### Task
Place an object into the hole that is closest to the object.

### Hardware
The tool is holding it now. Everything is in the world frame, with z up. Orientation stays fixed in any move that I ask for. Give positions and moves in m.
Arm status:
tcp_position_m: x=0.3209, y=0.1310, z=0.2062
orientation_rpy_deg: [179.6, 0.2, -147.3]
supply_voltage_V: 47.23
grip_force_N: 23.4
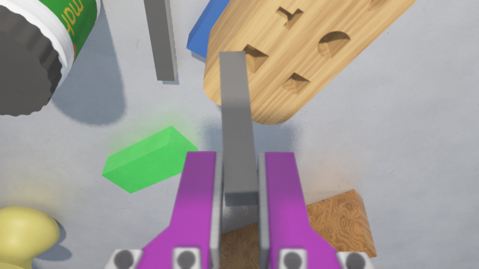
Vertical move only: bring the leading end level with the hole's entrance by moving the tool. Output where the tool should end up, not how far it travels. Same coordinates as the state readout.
x=0.3209, y=0.1310, z=0.2027
